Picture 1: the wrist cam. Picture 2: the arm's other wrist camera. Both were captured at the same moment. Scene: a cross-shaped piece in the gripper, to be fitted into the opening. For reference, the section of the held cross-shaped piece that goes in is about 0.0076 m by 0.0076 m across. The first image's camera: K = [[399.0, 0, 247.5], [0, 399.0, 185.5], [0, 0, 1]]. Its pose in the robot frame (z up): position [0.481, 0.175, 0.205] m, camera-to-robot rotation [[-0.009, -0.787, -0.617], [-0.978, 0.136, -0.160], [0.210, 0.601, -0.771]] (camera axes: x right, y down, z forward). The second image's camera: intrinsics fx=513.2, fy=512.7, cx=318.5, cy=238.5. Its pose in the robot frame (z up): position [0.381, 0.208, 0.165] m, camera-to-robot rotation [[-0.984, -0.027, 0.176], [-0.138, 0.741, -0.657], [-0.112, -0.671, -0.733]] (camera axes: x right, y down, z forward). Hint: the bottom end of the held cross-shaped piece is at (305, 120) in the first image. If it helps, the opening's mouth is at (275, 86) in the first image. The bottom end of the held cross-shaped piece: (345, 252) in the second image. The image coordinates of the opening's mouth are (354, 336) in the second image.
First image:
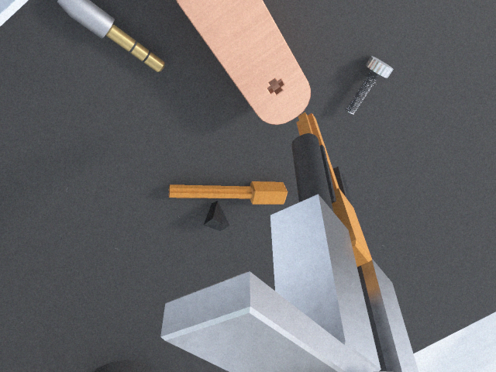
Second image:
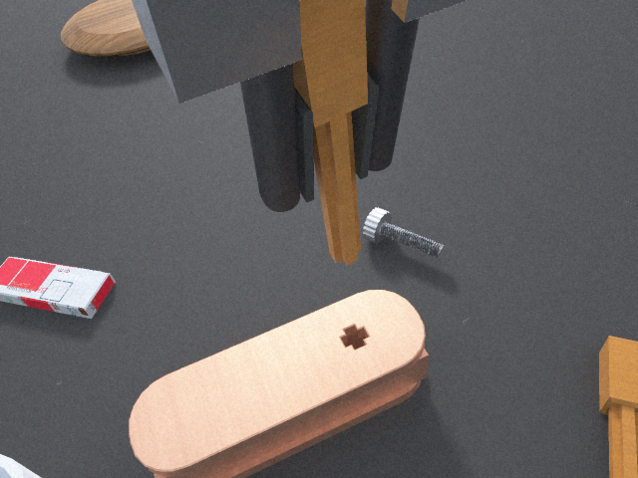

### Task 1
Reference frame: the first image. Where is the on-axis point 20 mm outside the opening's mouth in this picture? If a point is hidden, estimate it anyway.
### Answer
(287, 104)
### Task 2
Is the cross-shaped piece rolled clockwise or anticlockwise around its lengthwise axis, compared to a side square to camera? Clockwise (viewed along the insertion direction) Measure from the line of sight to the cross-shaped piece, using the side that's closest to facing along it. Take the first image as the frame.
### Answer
Anticlockwise
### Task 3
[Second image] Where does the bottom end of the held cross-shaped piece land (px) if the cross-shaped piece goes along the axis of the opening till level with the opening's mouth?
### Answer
(354, 327)
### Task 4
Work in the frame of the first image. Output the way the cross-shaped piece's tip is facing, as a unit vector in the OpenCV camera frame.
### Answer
[-0.04, -0.64, 0.77]
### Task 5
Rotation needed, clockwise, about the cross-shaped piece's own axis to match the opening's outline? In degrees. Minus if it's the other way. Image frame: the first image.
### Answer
+4
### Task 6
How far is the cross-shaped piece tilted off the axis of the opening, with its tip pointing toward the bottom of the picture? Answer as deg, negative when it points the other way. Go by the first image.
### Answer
-2
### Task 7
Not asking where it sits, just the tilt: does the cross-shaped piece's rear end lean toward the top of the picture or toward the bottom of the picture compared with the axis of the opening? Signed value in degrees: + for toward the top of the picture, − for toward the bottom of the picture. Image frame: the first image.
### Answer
-2
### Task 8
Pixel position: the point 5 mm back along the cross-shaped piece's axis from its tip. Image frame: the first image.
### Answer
(307, 126)
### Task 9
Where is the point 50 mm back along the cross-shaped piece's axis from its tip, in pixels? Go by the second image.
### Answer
(328, 114)
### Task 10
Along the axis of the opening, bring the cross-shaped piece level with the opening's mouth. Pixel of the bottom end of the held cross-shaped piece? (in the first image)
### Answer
(282, 85)
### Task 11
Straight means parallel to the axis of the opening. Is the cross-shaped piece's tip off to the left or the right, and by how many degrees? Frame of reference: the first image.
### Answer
The right, 10°
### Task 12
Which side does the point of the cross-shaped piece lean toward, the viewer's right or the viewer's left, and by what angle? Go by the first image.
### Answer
The viewer's right, 10°
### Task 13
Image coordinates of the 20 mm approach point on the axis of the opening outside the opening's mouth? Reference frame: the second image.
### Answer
(350, 299)
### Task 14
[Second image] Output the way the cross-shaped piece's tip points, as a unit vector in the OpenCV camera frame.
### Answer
[0.10, 0.53, 0.84]
